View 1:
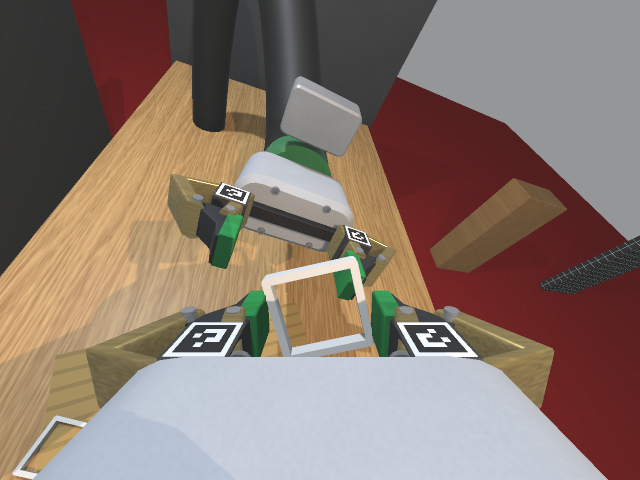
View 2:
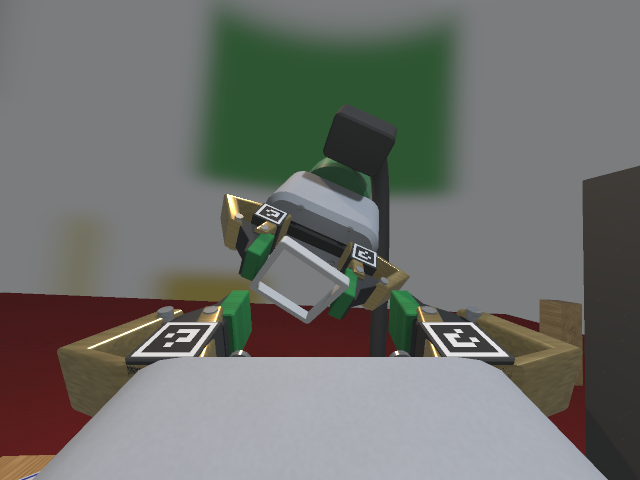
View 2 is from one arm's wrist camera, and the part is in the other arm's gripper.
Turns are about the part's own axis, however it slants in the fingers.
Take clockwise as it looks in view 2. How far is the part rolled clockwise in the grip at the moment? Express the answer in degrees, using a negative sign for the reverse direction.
13
